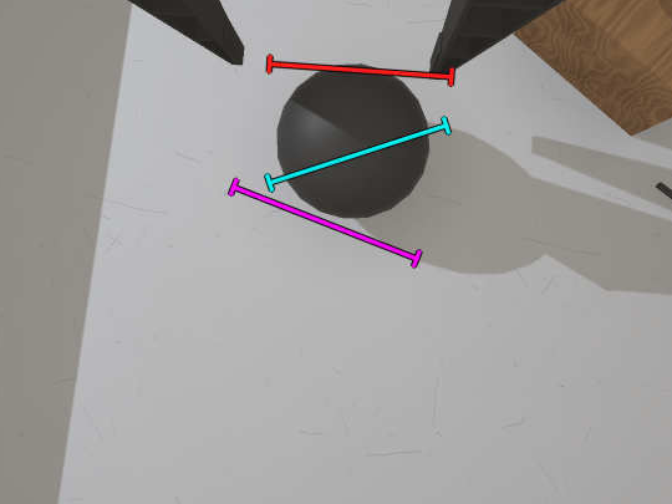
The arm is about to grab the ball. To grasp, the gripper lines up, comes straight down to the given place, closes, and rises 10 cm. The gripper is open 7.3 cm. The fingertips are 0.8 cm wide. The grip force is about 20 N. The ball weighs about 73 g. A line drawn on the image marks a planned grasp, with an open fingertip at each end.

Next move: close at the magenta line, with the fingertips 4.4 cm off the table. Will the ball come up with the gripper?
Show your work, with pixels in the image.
Open fingertips: (233, 187) and (416, 258)
Way in: clear.
Between the pads: nothing. They close 0.4 cm to the side of it.
Answer: No
